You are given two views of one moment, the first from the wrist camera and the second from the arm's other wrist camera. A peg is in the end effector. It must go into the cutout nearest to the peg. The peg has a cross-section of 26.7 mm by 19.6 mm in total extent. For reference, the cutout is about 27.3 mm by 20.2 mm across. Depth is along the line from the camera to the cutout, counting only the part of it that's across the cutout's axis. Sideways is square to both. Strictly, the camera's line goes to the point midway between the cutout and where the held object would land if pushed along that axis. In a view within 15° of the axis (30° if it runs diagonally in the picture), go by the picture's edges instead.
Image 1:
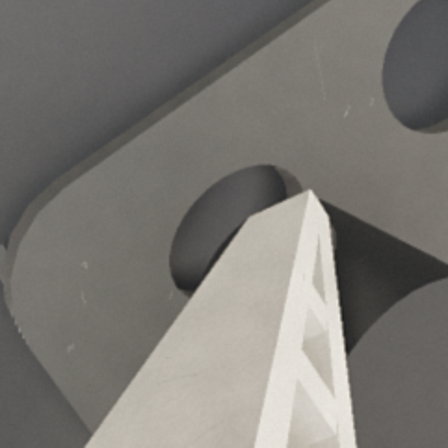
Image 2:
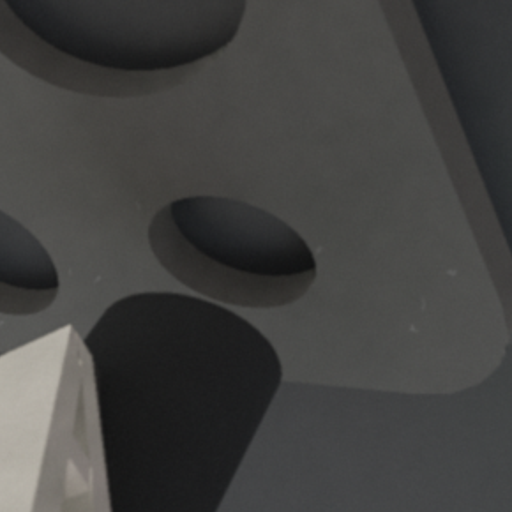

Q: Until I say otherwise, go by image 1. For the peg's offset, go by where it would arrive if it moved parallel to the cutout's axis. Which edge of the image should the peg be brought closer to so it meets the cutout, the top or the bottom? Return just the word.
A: top
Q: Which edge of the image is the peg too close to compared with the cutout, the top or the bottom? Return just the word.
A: bottom
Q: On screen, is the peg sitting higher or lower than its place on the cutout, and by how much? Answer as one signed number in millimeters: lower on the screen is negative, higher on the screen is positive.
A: -3 mm
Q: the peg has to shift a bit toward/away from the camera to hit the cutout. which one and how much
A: away, 2 mm
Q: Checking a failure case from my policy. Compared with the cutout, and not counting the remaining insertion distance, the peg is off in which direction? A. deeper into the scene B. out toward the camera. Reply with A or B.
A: B
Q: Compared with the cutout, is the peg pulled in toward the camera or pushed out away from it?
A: Pulled in
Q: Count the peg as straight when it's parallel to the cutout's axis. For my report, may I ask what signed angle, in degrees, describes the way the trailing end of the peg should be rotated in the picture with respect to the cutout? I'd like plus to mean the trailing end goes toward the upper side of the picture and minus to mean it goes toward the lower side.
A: +4°
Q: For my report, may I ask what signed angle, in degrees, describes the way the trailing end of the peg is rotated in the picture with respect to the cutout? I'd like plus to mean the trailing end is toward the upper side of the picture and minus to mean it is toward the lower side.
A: -4°
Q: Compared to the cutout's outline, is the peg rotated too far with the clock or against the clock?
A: against
